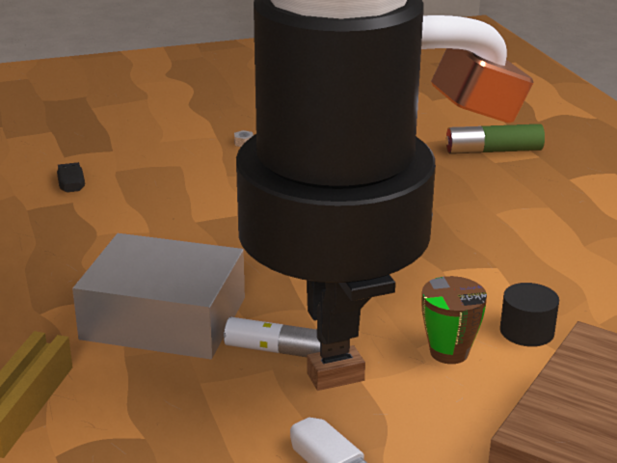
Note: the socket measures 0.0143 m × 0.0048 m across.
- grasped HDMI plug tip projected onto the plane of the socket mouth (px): [334, 357]
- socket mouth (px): [336, 357]
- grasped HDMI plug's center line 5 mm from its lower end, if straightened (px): [334, 344]
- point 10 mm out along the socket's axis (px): [336, 340]
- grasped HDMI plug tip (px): [334, 353]
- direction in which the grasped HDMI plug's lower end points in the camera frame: [0.00, 0.87, 0.50]

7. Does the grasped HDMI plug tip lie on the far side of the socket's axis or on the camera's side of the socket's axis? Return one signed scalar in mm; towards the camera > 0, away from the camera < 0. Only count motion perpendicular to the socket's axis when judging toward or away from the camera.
-0.5
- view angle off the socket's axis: 54 degrees
